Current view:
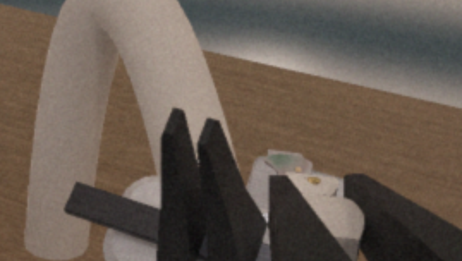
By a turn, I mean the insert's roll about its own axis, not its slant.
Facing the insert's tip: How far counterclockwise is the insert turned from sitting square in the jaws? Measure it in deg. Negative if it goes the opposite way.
8
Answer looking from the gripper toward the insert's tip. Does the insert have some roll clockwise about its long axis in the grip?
yes
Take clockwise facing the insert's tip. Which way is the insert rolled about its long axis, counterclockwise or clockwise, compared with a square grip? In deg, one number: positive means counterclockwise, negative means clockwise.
8
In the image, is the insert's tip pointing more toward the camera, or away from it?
away
